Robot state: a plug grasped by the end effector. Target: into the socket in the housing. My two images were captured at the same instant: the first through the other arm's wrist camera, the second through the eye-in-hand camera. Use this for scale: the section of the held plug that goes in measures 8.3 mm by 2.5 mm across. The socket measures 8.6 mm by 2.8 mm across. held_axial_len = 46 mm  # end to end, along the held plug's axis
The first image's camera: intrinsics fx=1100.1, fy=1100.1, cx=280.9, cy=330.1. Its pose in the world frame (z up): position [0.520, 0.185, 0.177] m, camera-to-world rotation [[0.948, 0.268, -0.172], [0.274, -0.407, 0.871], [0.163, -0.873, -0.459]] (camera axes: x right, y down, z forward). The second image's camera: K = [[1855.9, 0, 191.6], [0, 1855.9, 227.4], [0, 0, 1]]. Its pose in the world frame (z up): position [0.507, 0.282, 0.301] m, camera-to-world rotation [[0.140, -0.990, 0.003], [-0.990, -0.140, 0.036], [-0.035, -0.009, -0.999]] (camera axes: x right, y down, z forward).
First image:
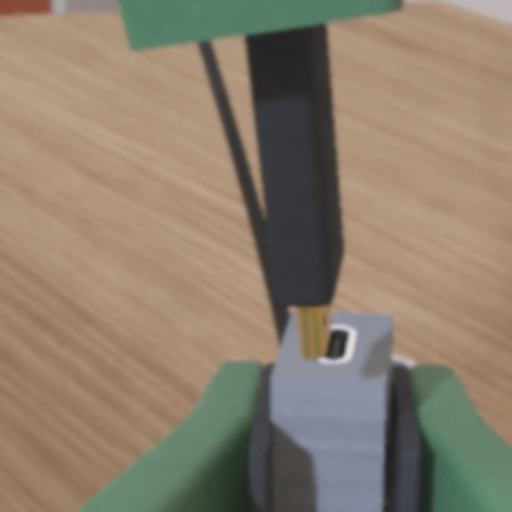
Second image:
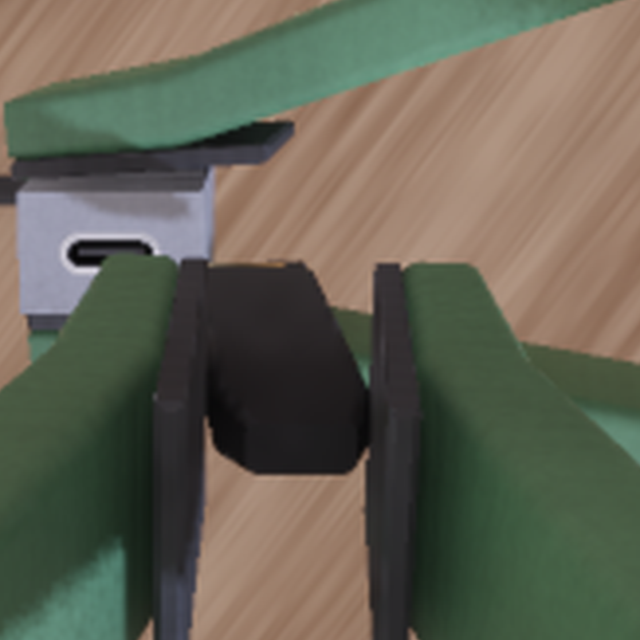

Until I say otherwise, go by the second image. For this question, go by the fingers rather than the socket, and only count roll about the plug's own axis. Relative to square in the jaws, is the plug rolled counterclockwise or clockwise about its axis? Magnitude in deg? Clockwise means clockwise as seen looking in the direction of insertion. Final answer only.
clockwise, 0.2°

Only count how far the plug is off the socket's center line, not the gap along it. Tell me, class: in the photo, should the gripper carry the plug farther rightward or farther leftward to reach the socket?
It should carry it farther leftward.

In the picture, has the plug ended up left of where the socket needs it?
No
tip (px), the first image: (317,339)
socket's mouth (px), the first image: (335,344)

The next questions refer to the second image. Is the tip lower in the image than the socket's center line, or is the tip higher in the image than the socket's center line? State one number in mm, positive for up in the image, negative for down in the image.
-0.5

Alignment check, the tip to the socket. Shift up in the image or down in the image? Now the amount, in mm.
up, 0.5 mm
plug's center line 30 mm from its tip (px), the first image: (289,48)
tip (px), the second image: (244,274)
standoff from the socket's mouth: 6.9 mm
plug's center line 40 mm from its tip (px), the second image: (291,419)
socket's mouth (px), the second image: (110,253)
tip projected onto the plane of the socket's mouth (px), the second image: (246,260)
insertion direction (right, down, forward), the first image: [0.02, 0.91, 0.42]

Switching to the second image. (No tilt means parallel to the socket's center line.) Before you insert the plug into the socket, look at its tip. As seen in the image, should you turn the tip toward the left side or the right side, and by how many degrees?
The right side, 6.9 degrees
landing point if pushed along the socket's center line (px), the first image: (317,399)

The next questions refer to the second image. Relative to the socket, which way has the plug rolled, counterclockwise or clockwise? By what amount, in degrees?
clockwise, 1.3°
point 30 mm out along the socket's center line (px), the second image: (72,322)
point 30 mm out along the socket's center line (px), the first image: (337,82)
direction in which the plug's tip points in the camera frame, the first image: [0.10, 0.85, 0.51]

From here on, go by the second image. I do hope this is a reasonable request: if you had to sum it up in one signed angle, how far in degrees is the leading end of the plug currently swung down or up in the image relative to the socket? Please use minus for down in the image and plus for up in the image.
+3.8°

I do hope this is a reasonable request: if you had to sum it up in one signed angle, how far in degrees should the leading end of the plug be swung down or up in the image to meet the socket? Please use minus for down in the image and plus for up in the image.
-3.8°
